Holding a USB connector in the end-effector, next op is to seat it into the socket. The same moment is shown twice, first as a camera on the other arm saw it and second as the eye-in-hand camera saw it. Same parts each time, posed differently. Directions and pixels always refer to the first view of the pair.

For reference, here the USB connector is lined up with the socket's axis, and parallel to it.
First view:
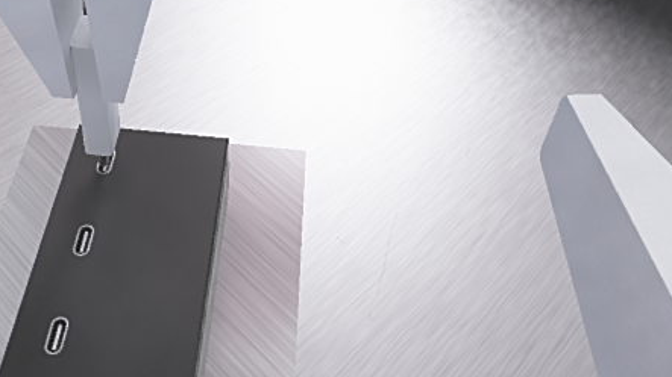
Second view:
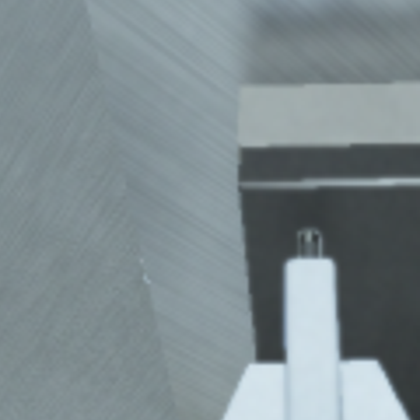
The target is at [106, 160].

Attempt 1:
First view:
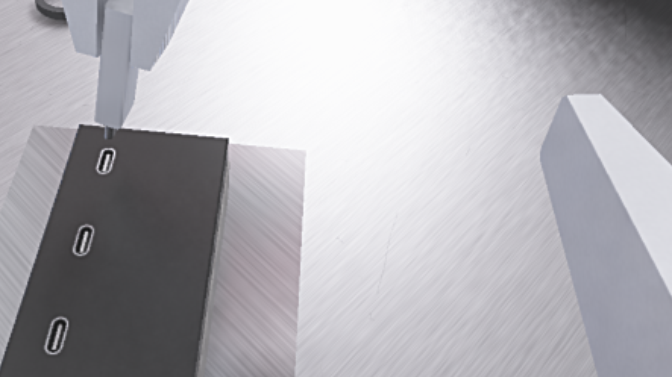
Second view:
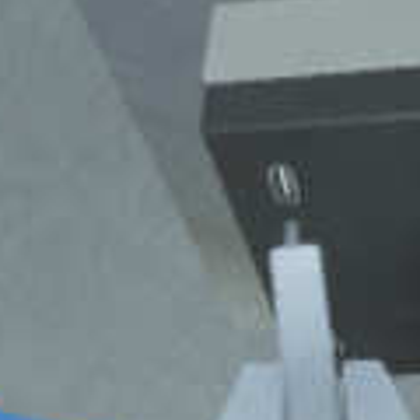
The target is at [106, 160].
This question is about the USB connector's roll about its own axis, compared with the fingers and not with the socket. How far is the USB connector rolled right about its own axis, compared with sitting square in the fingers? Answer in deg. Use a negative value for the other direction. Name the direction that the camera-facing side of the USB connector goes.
0.5
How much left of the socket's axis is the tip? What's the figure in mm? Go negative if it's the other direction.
-2.7
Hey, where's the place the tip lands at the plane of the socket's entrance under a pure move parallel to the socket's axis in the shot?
[115, 158]
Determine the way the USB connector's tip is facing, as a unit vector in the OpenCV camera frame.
[-0.21, 0.69, 0.69]

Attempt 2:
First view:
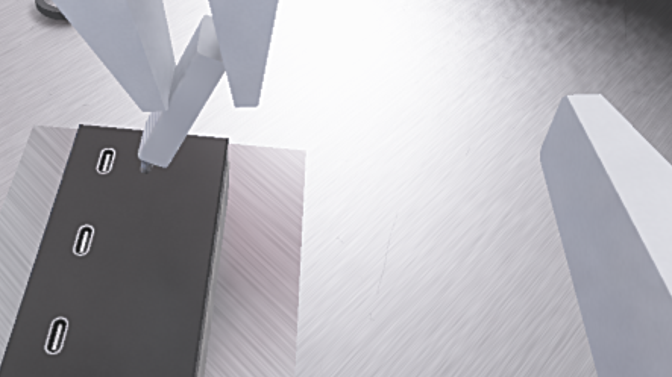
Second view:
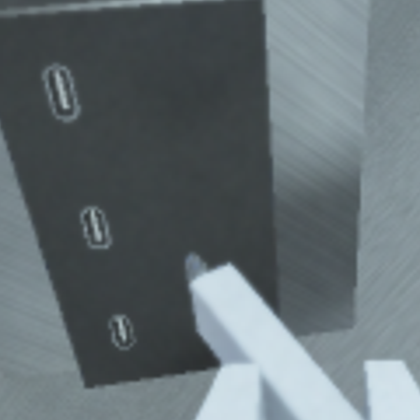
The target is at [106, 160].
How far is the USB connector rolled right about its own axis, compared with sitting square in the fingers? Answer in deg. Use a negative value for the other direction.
-1.0
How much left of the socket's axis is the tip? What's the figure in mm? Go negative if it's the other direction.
-10.7
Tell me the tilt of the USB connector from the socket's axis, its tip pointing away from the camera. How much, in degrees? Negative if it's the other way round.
7.9
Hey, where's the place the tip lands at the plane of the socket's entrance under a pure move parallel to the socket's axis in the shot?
[151, 221]
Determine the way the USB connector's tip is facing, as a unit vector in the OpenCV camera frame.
[-0.42, 0.59, 0.69]

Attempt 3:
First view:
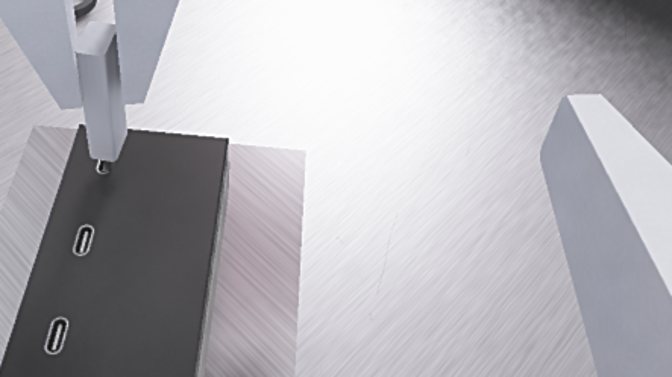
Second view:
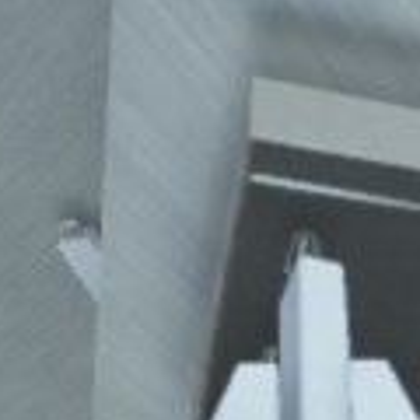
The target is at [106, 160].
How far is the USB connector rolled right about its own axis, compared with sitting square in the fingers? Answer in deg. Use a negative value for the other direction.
-18.8
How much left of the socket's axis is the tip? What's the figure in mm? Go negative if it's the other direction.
-1.4
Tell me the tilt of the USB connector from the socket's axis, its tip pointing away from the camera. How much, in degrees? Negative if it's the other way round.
0.0
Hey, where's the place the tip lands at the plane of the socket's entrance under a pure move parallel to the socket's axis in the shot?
[111, 161]
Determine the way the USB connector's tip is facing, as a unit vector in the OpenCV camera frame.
[-0.05, 0.69, 0.72]
